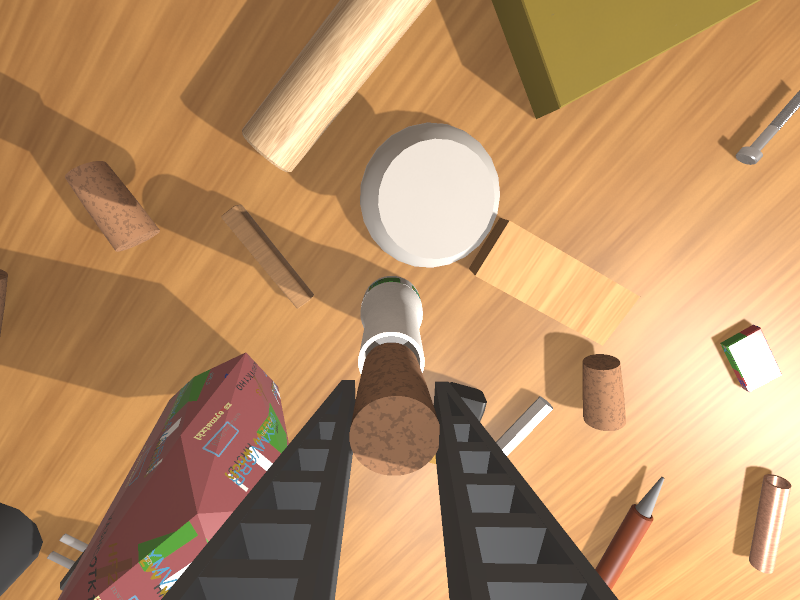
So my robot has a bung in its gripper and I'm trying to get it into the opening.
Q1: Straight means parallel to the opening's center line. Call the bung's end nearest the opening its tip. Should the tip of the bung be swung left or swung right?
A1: It should be swung right.
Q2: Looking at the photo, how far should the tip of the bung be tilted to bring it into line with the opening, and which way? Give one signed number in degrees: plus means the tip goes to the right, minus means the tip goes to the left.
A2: 2°
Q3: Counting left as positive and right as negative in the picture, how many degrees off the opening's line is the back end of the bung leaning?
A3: -2°
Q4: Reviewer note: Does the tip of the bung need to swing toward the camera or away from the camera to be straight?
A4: The tip needs to swing 2° toward the camera.
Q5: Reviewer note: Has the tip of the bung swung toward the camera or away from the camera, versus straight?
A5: The tip has swung 2° away from the camera.
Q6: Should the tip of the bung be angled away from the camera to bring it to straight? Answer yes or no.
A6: no
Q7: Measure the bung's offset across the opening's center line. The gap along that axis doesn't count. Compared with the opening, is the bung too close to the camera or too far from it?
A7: Too close
